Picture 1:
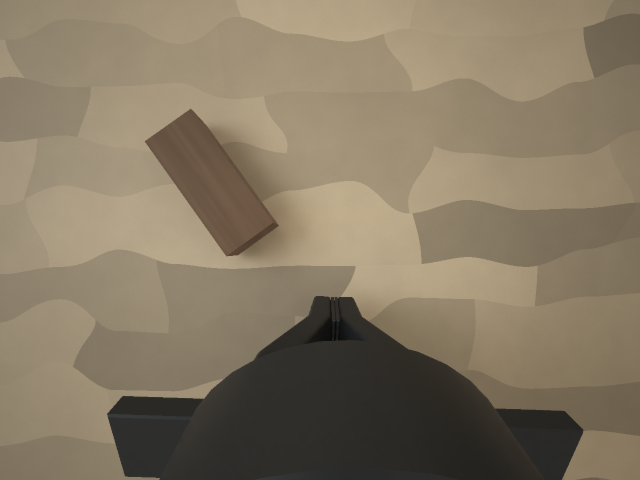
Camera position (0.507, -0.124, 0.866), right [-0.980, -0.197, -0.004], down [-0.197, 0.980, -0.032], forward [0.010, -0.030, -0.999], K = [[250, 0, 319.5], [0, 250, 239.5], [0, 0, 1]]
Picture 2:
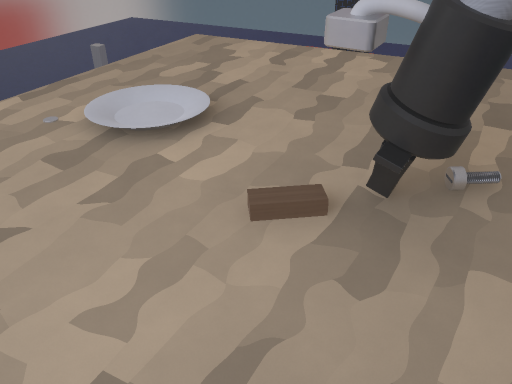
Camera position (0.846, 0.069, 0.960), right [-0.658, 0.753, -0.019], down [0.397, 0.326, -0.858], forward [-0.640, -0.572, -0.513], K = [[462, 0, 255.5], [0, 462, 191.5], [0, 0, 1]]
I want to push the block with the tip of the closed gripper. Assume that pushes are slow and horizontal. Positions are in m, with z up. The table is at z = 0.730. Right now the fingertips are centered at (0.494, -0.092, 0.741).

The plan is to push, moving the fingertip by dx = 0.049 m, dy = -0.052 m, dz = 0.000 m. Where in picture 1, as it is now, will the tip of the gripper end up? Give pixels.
(258, 195)

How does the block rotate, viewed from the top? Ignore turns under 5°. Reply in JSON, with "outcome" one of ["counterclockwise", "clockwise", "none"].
{"outcome": "counterclockwise"}

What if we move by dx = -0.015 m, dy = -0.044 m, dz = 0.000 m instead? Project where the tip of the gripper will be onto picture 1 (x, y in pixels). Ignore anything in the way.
(379, 235)
